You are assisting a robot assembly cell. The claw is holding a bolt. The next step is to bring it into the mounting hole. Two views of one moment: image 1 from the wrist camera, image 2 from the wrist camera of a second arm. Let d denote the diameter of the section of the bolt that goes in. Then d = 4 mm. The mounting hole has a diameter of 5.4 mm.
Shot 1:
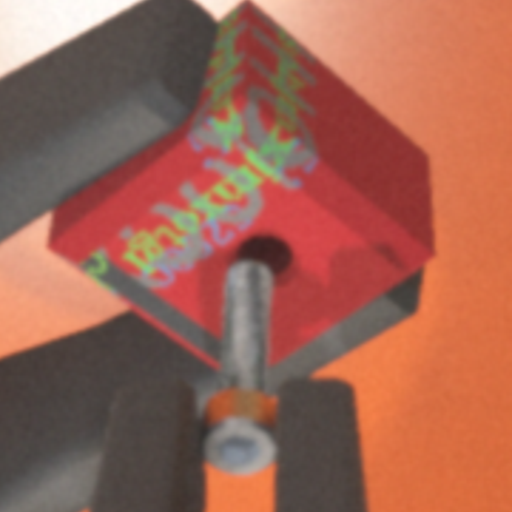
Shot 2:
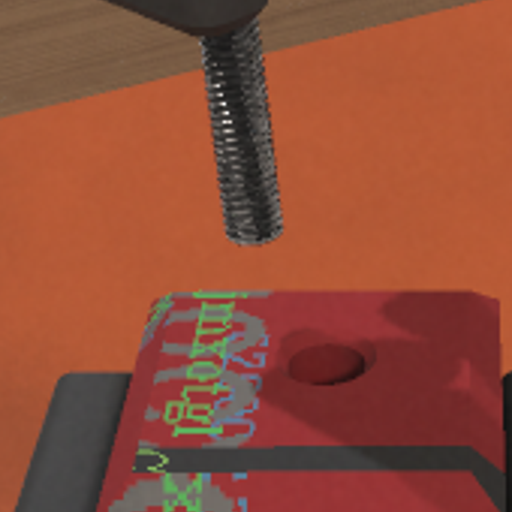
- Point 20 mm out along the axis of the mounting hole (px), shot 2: (311,90)
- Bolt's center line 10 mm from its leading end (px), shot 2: (237,95)
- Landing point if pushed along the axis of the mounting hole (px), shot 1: (251,216)
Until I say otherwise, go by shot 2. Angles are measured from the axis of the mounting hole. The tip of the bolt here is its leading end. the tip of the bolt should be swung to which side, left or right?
left
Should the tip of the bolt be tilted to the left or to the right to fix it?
The tip should be tilted to the left.
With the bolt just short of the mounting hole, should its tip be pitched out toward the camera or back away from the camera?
Back away from the camera
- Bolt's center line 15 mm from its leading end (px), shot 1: (242,396)
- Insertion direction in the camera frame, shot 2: [0.00, 0.84, 0.54]
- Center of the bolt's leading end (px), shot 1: (248,277)
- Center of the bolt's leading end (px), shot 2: (254,233)
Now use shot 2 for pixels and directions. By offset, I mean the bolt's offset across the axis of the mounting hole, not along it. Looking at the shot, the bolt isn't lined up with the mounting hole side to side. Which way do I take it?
Right
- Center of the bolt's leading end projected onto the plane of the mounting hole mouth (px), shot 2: (262,332)
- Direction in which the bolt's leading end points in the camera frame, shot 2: [0.05, 0.87, 0.50]
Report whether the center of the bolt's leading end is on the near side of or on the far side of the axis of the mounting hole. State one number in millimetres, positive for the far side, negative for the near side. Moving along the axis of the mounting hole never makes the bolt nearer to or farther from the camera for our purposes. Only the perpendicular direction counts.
3.5
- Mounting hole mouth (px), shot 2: (326,356)
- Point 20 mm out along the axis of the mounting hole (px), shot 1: (258,423)
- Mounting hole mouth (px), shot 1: (264,261)
